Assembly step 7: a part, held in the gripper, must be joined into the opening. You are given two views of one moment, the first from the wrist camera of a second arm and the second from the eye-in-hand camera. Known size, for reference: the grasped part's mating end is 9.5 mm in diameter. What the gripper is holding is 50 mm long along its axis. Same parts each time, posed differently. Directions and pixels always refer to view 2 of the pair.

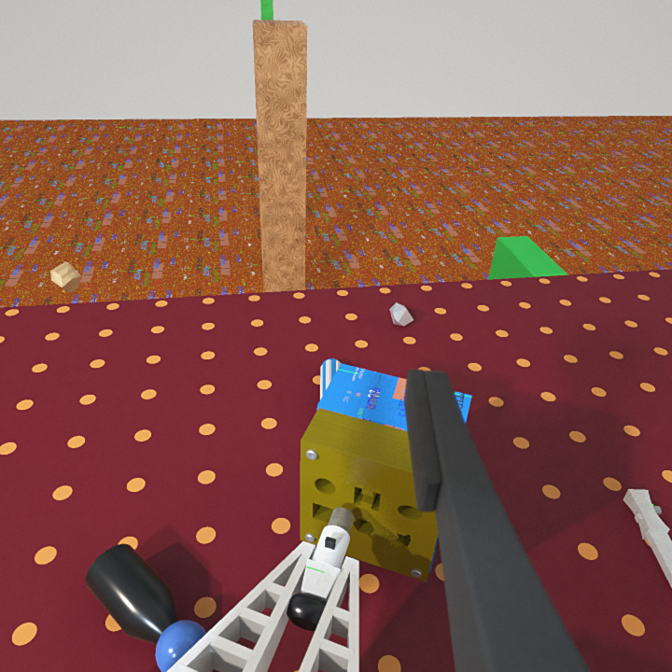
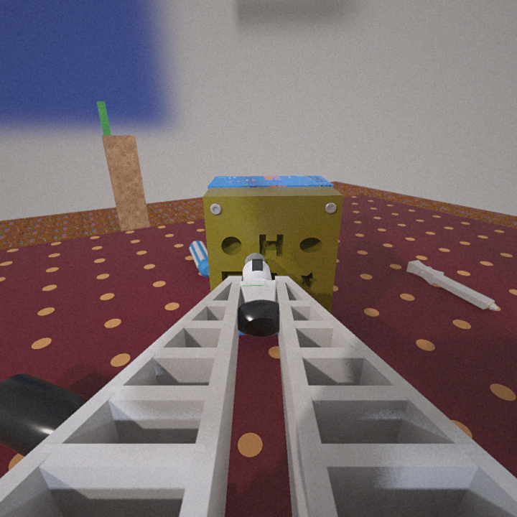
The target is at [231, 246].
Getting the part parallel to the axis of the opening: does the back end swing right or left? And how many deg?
left, 2°

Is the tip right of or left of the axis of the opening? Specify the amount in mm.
right, 11.8 mm

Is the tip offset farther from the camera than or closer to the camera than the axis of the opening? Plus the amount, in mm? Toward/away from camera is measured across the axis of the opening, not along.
farther, 4.0 mm

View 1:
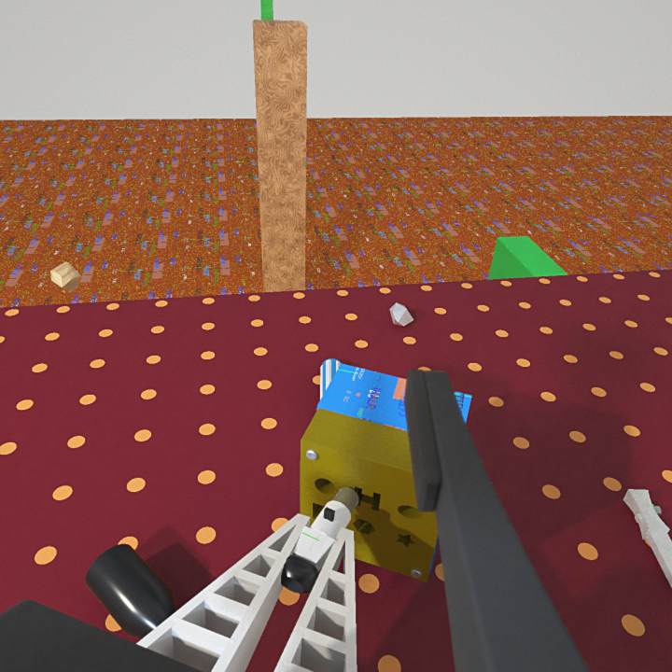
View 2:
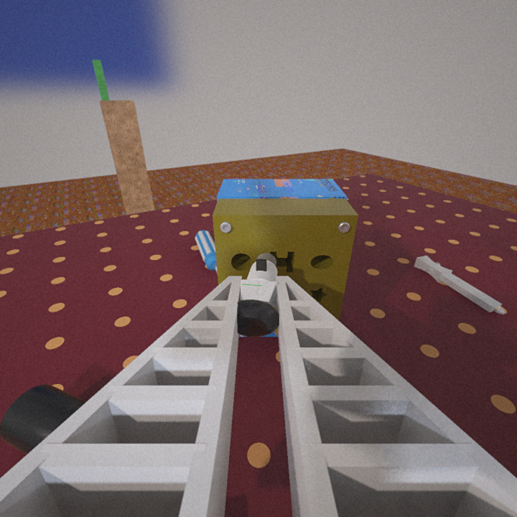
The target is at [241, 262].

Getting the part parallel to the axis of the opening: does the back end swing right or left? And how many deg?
right, 7°

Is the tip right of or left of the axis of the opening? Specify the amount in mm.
right, 11.7 mm

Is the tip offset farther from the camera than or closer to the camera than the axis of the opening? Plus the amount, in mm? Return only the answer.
closer, 1.9 mm

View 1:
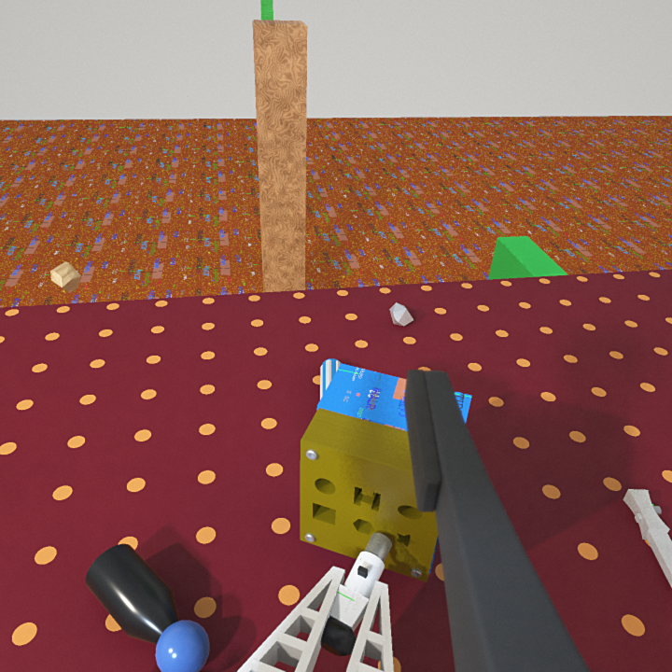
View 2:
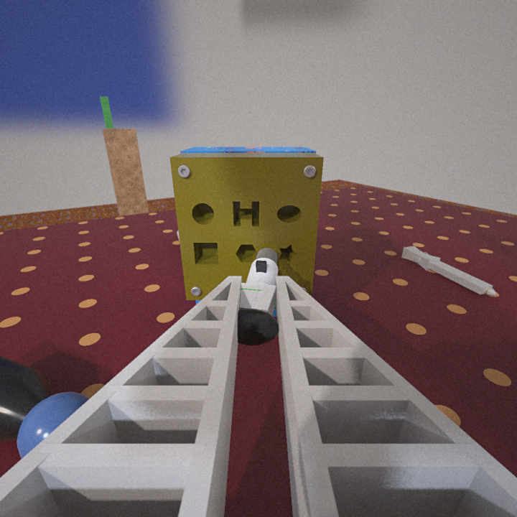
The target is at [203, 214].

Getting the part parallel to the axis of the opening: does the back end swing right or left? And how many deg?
right, 6°

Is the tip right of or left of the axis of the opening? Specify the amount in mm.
right, 32.2 mm

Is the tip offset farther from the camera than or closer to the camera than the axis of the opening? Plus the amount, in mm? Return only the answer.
farther, 12.2 mm

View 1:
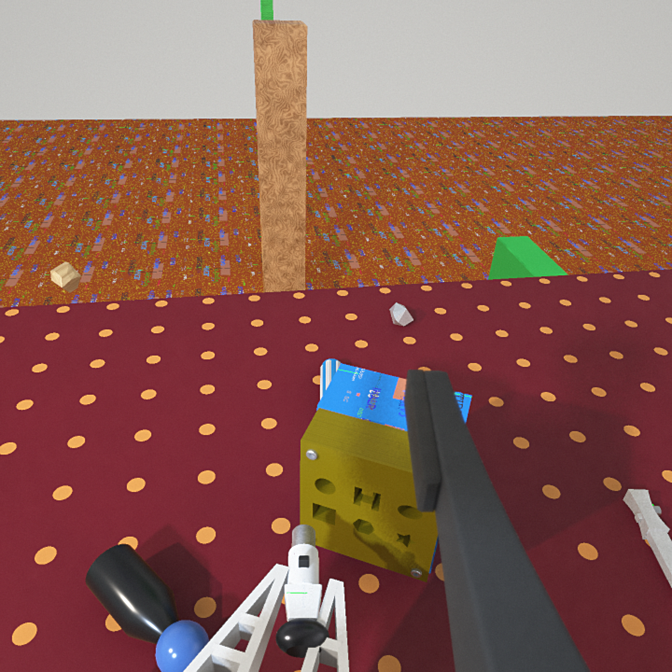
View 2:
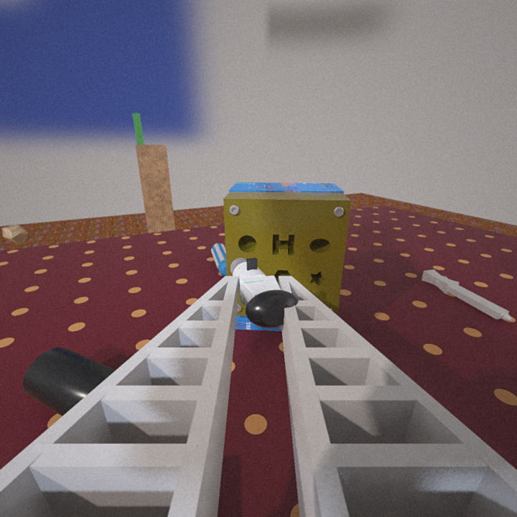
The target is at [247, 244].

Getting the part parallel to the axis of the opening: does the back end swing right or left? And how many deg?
left, 18°

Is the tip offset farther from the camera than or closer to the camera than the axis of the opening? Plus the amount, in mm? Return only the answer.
farther, 3.9 mm

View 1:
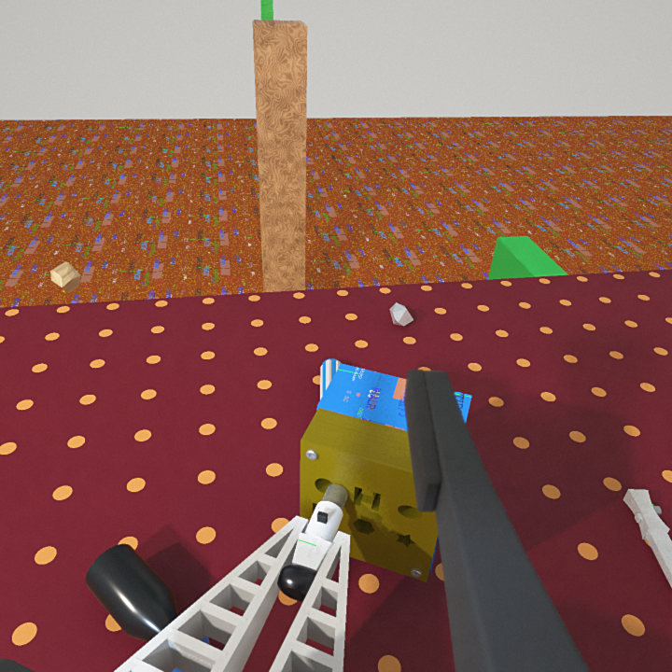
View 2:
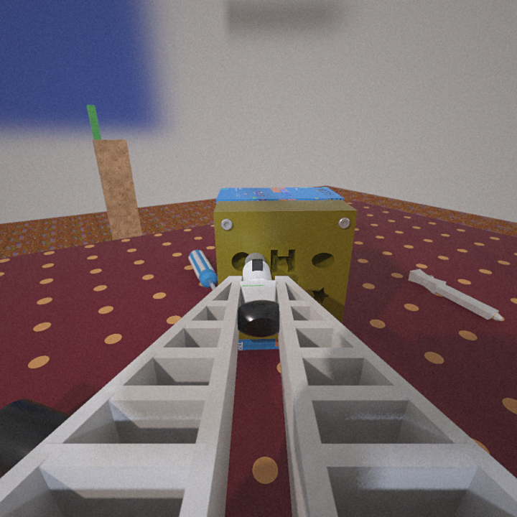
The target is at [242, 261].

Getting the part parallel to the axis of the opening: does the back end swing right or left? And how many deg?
0°

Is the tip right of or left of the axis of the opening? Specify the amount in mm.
right, 6.2 mm

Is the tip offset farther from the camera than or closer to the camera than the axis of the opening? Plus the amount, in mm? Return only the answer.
closer, 0.1 mm
